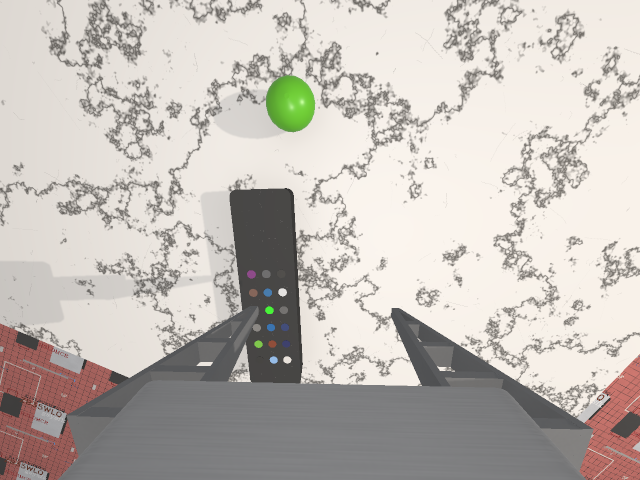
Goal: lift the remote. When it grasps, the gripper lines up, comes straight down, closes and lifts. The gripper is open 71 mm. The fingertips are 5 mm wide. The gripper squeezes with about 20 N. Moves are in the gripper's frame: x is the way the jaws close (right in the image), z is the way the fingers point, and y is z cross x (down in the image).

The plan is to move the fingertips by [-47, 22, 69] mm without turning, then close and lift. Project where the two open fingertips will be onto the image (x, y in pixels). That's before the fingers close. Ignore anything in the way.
[227, 290] and [310, 291]

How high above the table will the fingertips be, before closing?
11 mm

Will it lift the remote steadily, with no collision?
Yes.

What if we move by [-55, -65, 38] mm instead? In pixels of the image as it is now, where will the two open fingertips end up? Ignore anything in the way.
[183, 186] and [294, 186]

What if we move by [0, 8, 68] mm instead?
[282, 276] and [367, 277]
